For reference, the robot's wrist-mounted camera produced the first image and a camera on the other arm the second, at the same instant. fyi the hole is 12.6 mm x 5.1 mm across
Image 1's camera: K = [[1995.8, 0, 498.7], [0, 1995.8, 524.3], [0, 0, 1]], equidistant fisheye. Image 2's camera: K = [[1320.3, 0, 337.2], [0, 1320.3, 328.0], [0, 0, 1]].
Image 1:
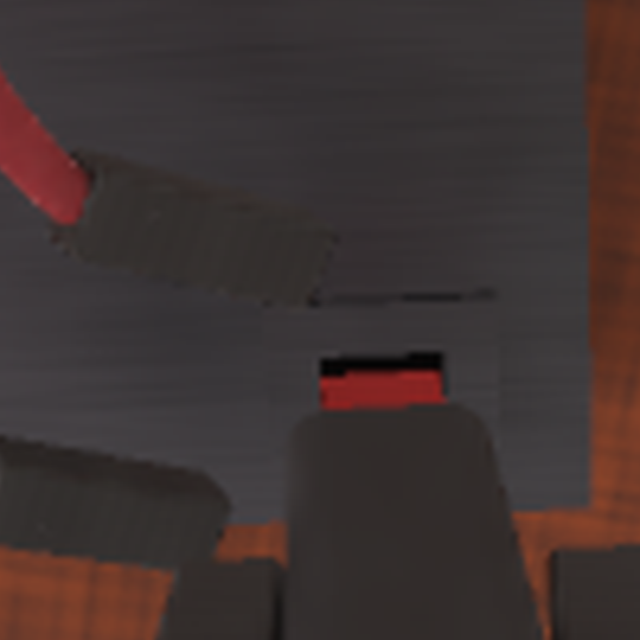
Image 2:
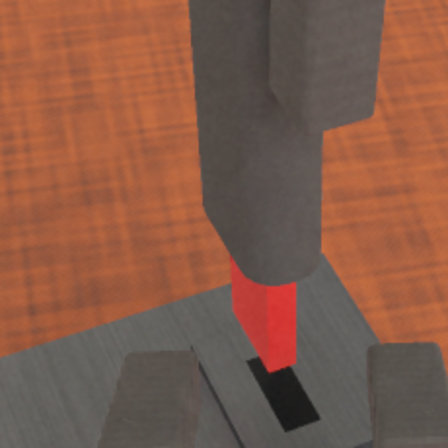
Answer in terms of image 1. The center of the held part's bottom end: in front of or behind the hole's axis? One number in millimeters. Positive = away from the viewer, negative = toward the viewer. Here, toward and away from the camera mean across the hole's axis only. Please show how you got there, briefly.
Image 1: leading end at [380, 390], hole at [382, 378]
Image 2: leading end at [264, 338], hole at [282, 389]
Let g be the gap along the axis, d the offset away from image 1's camera, and s the offset to the right in image 1
s ≈ -0.2 mm
In image 1 it looks 1.2 mm out along the axis: 0.31 g + 0.95 d = 1.2
In image 2 it looks 6.2 mm out along the axis: 0.61 g + 0.3 d + 0.74 s = 6.2
Solving: g = 11.7 mm, d = -2.5 mm
Answer: -2.5

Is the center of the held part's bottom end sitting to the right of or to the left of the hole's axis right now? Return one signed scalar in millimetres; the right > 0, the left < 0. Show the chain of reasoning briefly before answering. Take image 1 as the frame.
Leading end at [380, 390], hole at [382, 378]
Gap along the axis ≈ 11.8 mm
Pushed straight in, it lands at [380, 353]
Its miss has a component of 2.1 px to the left
Scale that way ≈ 9.92 px/mm
Offset = 2.1 / 9.92 = 0.2 mm
Answer: -0.2

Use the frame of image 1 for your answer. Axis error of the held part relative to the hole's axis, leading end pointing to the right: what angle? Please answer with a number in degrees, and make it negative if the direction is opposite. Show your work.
Leading end at [380, 390]
50 mm back along its center line: [408, 609]
If it were straight, that would be at [379, 611]
The difference has a component of 29.0 px to the right
At about 13.93 px/mm, that's 29.0 / 13.93 = 2.1 mm
Its rear end leans asin(2.1 / 50) = 2° that way, so its leading end points to the left
Answer: -2
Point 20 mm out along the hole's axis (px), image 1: [382, 446]
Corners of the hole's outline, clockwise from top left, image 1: [318, 357], [443, 351], [445, 399], [321, 405]
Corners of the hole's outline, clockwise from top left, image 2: [245, 361], [280, 348], [321, 419], [285, 432]
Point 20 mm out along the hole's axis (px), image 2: [284, 286]
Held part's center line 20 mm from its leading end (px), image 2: [260, 217]
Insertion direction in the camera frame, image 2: [-0.04, 0.64, 0.77]
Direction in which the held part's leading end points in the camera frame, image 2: [-0.02, 0.67, 0.74]
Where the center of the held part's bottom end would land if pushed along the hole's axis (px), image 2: [264, 396]
